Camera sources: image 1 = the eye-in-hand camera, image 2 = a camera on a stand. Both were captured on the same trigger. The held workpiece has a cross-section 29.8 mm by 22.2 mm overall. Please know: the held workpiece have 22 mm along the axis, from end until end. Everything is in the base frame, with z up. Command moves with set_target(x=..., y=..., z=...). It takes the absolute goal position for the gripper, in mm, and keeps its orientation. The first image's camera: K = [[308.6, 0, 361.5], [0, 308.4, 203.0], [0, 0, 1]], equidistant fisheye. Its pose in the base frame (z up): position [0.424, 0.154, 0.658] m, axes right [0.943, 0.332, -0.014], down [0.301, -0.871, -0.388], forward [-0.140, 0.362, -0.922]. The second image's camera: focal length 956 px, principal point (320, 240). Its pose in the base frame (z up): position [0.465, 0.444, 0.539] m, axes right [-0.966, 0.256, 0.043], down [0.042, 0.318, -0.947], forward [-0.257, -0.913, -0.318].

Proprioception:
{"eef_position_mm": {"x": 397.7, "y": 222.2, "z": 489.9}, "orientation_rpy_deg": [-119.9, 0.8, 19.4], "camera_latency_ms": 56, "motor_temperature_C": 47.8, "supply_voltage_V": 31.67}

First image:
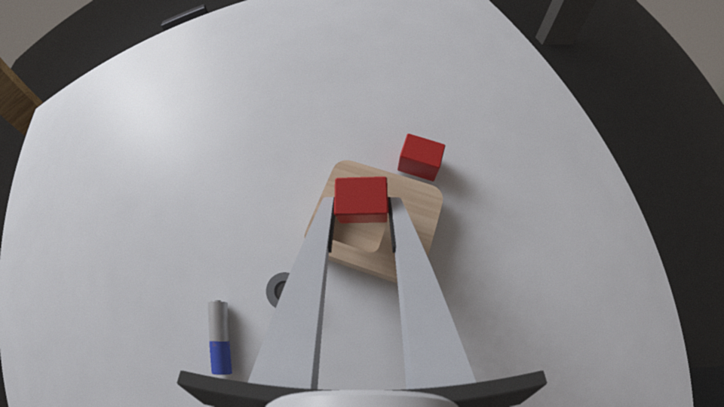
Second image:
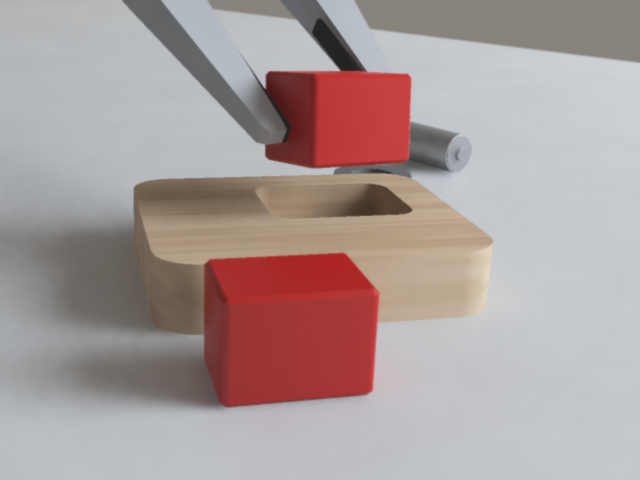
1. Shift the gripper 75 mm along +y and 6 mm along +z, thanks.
set_target(x=397.7, y=297.2, z=495.9)
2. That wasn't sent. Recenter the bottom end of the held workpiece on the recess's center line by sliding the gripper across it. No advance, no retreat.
set_target(x=395.8, y=213.4, z=489.9)
